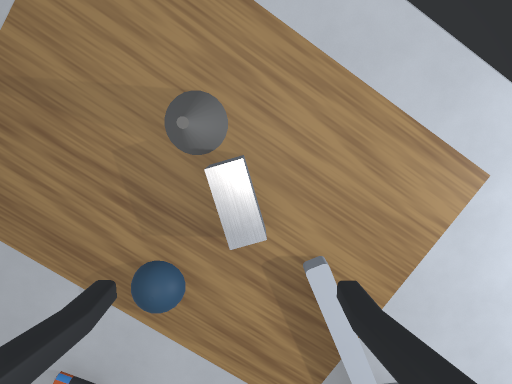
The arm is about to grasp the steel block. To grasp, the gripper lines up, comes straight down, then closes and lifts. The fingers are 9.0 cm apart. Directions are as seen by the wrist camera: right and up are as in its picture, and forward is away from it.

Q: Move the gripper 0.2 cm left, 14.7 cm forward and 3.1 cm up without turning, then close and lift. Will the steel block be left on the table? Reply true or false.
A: false

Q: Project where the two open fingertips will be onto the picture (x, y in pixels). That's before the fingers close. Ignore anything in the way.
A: (187, 203) and (293, 203)

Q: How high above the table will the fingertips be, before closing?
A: 1.9 cm

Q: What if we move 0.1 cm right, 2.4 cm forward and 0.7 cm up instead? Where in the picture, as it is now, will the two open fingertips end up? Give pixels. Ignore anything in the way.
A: (139, 261) and (326, 262)

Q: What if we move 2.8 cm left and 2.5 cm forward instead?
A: (79, 275) and (265, 275)

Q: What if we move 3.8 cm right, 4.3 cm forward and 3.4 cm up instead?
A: (220, 204) and (388, 204)

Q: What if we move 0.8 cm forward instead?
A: (124, 284) and (332, 284)

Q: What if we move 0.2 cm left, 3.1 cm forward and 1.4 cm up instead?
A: (138, 243) and (317, 243)

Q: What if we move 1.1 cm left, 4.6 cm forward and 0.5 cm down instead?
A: (132, 275) and (296, 275)

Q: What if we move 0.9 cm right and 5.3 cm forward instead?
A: (171, 262) and (329, 262)

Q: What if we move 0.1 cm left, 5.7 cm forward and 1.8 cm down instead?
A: (156, 292) and (312, 292)
